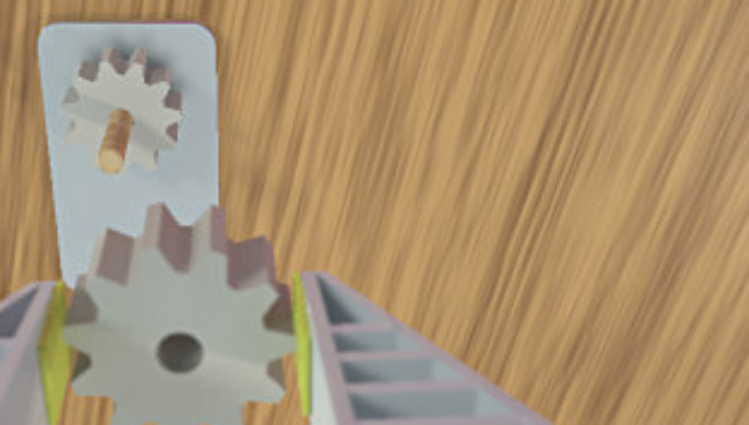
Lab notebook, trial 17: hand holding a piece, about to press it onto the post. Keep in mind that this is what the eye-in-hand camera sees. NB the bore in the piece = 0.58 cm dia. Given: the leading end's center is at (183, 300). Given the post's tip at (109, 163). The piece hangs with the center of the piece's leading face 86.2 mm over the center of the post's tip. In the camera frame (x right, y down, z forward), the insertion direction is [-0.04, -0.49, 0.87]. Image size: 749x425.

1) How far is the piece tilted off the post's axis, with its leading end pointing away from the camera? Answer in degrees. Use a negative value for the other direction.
0
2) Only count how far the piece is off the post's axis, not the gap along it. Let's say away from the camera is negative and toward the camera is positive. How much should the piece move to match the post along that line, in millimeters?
-16 mm
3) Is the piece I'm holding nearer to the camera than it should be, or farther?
It's nearer than it should be.
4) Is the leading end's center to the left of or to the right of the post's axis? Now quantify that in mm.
Right, 15 mm
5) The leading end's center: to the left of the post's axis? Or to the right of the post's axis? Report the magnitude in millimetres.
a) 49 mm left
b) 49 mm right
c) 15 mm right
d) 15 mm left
c
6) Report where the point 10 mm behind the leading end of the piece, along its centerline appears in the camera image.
(181, 337)
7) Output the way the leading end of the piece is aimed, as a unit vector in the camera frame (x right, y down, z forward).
[-0.04, -0.49, 0.87]
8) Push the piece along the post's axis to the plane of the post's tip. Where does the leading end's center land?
(195, 106)
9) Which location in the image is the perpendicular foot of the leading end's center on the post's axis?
(53, 379)
